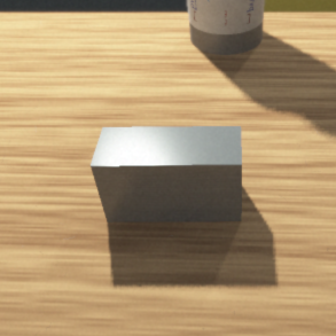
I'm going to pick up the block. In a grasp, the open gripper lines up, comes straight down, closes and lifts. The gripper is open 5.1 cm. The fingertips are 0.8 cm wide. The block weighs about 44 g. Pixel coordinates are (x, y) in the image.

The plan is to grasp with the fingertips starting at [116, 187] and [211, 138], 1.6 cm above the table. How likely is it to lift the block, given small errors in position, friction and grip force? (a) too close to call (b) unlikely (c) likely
b
